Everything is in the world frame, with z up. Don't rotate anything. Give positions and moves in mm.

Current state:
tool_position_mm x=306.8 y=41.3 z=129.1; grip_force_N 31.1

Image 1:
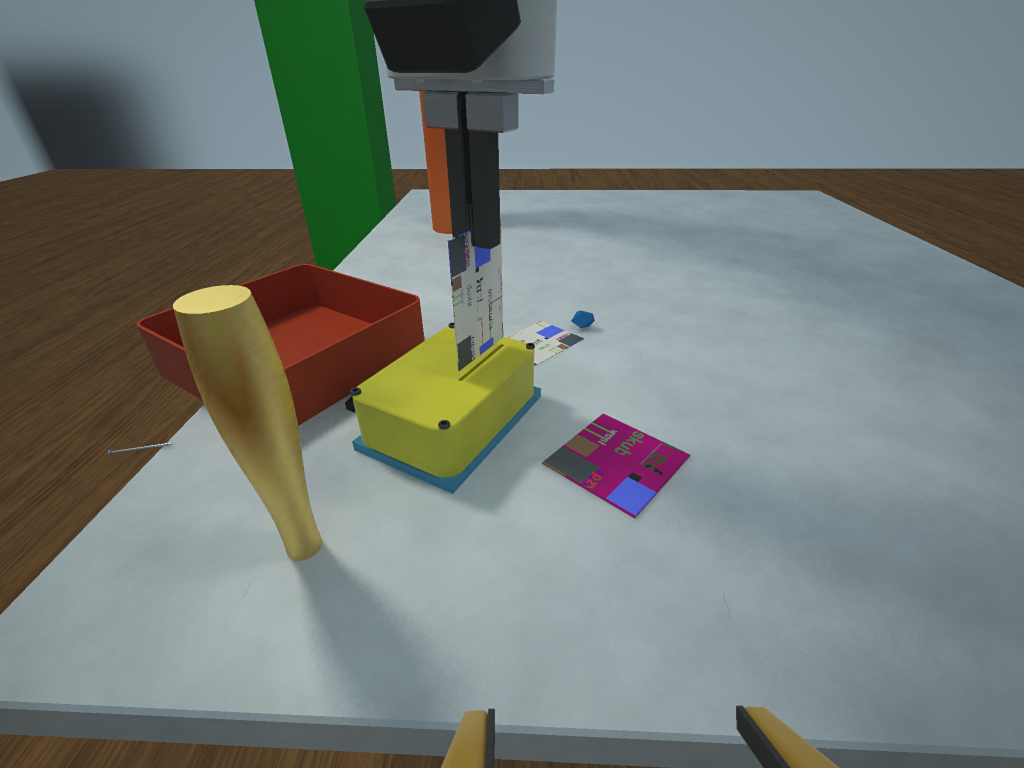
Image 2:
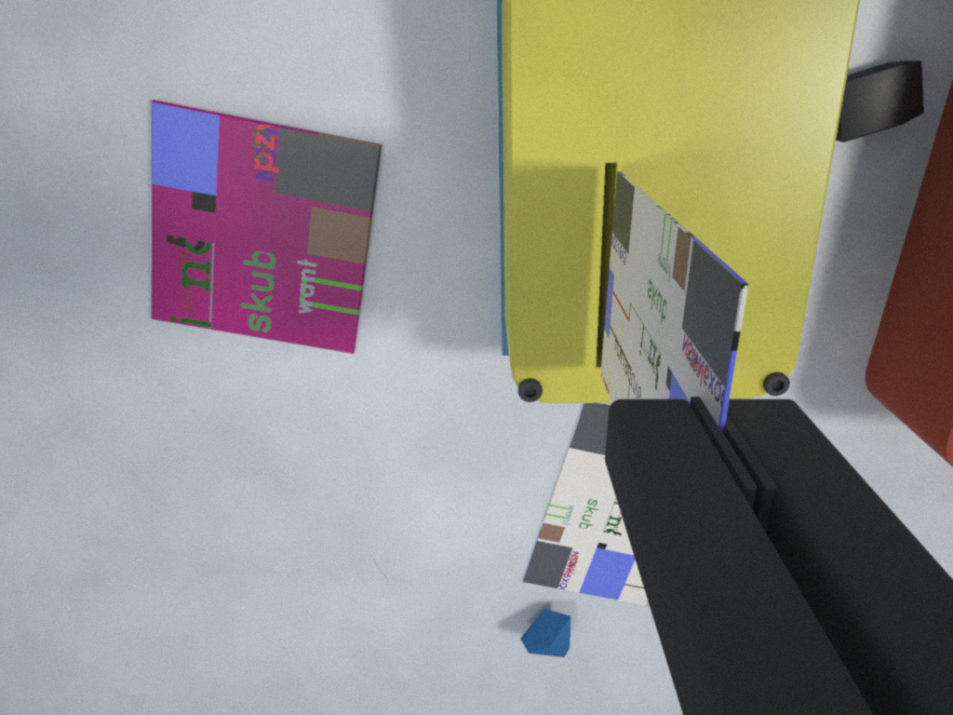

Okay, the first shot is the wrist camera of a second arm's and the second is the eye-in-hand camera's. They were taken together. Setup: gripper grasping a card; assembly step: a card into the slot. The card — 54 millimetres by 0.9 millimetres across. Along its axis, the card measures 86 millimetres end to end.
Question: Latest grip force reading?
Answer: 31.1 N
